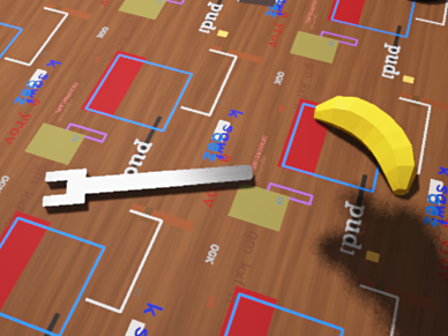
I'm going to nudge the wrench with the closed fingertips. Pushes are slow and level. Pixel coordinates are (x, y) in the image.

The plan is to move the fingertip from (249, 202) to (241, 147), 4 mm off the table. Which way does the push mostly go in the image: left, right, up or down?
up

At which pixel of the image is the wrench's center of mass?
(140, 183)

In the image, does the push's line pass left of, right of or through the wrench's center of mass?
Right of it

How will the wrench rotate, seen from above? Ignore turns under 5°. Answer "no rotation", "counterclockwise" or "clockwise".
counterclockwise
